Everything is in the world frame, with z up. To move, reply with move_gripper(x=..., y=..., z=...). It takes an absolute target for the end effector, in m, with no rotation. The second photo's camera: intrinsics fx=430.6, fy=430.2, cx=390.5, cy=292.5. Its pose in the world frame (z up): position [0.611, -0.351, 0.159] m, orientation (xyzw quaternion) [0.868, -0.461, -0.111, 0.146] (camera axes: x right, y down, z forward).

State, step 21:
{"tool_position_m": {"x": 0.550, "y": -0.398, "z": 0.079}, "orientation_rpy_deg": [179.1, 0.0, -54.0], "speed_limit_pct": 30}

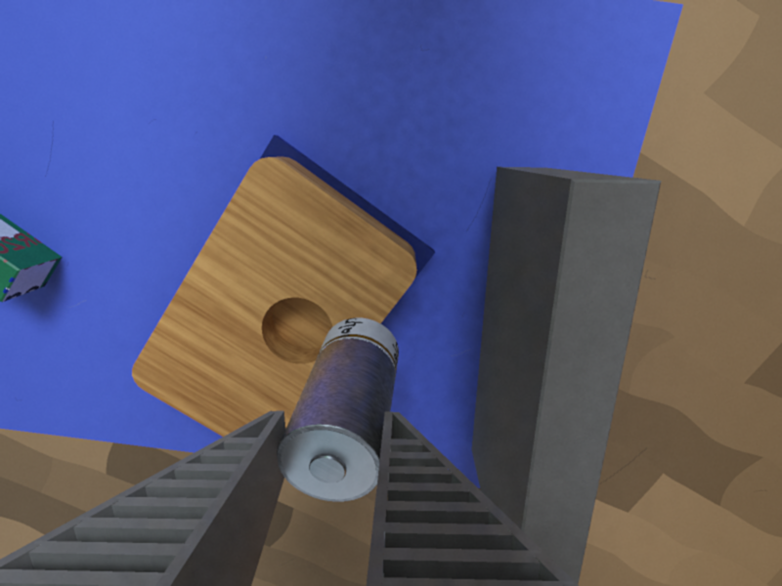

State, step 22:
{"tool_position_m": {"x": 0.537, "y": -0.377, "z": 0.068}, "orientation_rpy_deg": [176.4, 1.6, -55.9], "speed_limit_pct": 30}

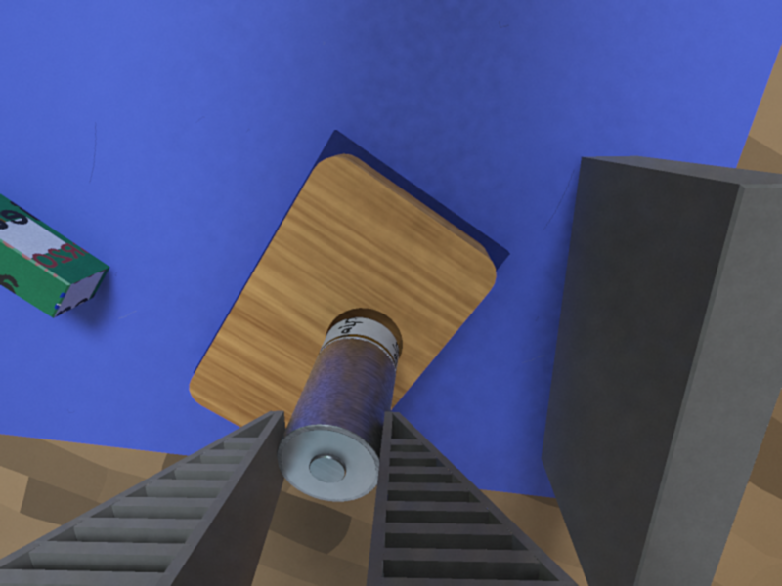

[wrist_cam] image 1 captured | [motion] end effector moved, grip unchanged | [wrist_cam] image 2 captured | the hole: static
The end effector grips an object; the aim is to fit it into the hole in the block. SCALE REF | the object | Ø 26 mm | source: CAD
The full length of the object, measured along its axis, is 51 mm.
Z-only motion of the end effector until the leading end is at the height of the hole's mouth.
move_gripper(x=0.537, y=-0.377, z=0.063)

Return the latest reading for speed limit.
30%
